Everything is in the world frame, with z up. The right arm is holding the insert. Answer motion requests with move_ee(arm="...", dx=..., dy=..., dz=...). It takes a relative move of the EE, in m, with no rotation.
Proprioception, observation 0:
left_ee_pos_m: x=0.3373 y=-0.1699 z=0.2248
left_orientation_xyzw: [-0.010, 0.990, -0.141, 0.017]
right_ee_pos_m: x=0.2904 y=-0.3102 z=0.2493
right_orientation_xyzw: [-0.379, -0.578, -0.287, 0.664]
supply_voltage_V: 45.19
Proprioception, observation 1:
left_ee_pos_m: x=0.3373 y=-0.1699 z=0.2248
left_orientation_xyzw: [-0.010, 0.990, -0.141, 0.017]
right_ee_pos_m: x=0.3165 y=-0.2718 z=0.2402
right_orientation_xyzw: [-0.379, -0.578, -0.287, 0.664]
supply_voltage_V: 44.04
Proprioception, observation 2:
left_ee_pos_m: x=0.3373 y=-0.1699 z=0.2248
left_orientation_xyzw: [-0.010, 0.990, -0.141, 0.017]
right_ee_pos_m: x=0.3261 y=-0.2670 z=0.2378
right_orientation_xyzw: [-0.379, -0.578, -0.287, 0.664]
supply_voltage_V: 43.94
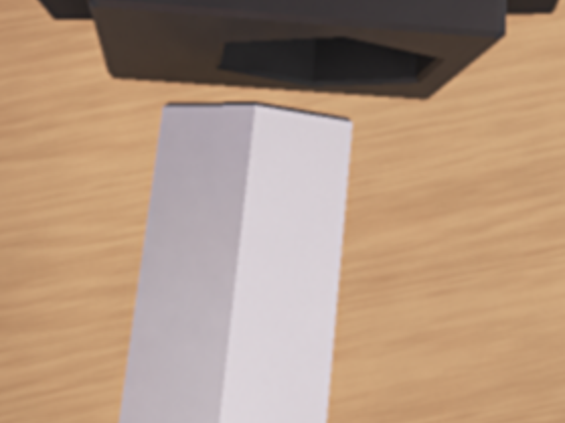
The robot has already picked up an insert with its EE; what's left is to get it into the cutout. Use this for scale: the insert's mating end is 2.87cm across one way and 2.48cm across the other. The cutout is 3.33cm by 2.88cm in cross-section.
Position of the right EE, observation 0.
x=0.2904 y=-0.3102 z=0.2493

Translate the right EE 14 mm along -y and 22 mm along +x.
move_ee(arm="right", dx=0.0220, dy=-0.0140, dz=0.0000)
